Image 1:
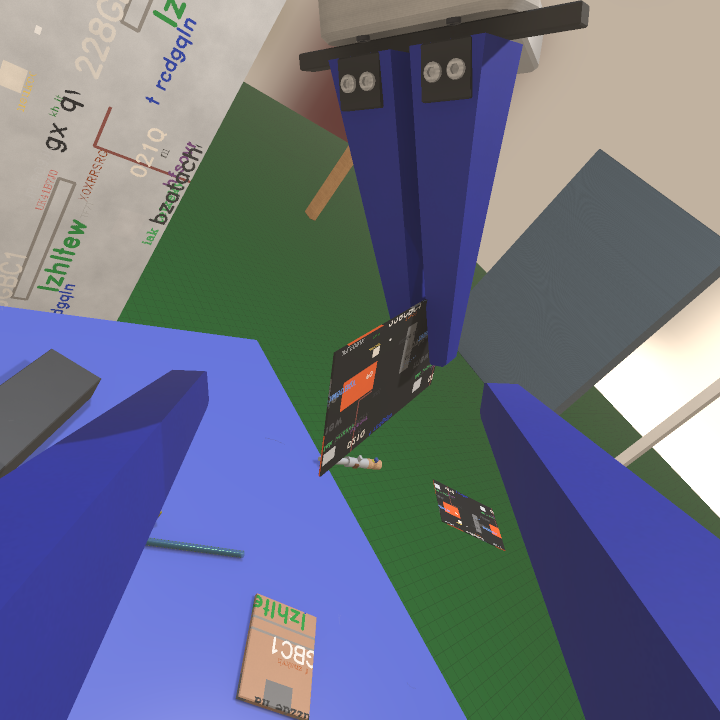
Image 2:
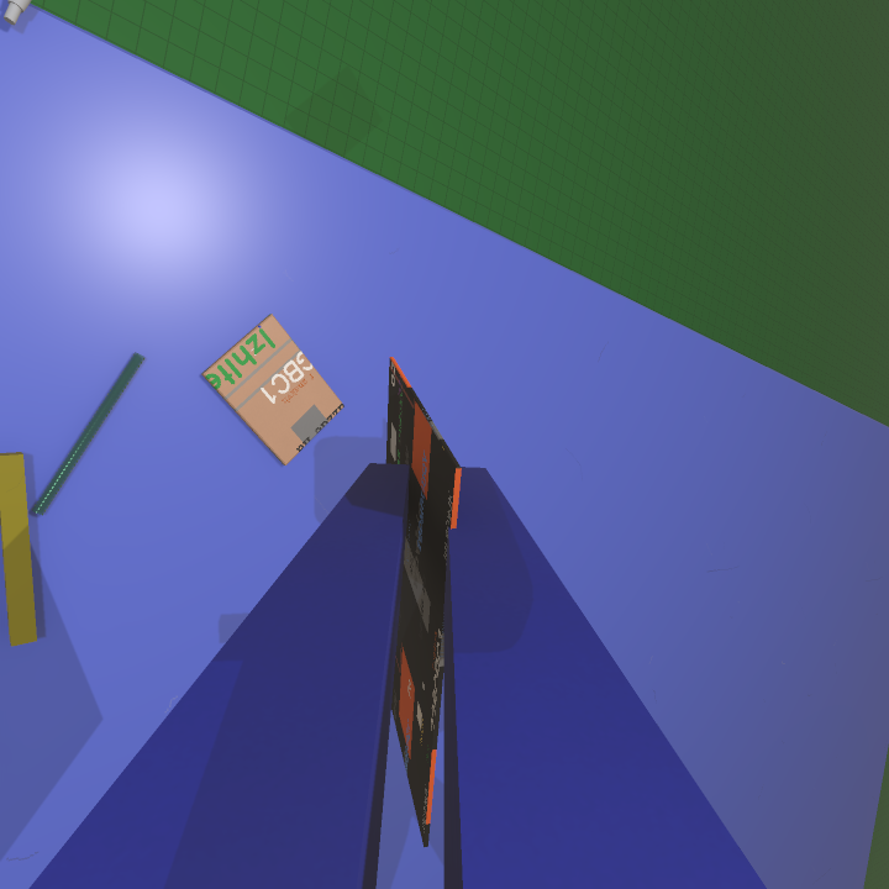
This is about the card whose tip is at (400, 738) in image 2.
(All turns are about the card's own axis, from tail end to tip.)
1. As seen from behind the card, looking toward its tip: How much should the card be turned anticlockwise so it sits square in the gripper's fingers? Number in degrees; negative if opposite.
-14.4
